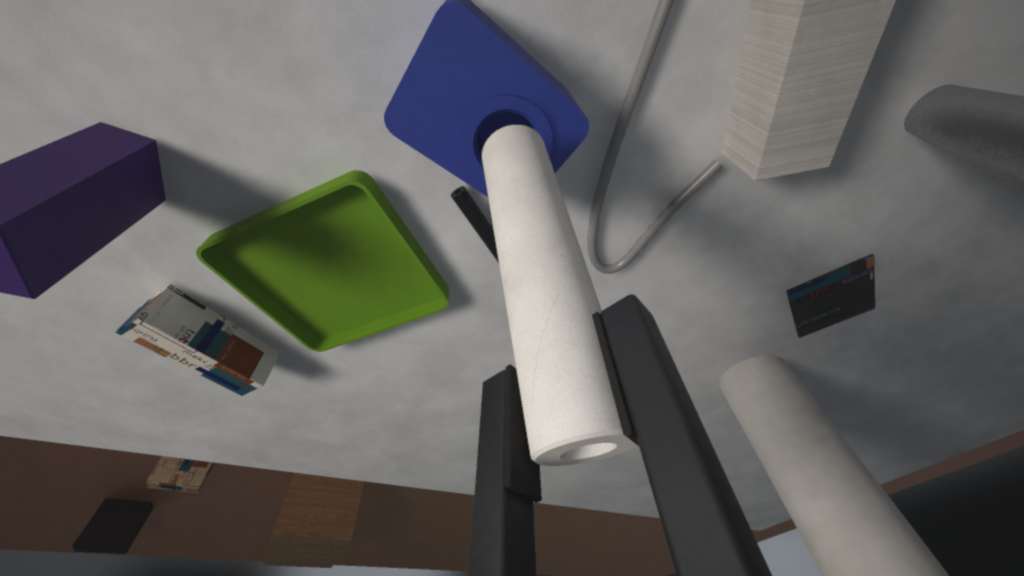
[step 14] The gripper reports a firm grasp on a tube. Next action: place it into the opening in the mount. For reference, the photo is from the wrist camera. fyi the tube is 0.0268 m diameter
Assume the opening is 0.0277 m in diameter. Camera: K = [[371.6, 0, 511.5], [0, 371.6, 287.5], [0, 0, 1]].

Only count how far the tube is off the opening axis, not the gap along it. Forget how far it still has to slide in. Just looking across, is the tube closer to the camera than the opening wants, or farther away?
closer
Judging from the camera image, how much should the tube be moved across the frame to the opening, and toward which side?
2 mm toward the left
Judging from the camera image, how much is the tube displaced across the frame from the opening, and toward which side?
2 mm toward the right
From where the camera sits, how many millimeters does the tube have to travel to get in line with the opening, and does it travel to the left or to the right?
2 mm, to the left
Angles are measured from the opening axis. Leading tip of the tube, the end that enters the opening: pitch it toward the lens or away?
Away
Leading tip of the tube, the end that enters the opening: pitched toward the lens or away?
Toward the lens
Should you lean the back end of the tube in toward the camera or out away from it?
toward
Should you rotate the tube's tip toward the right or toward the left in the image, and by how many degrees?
Toward the right, 2.7°
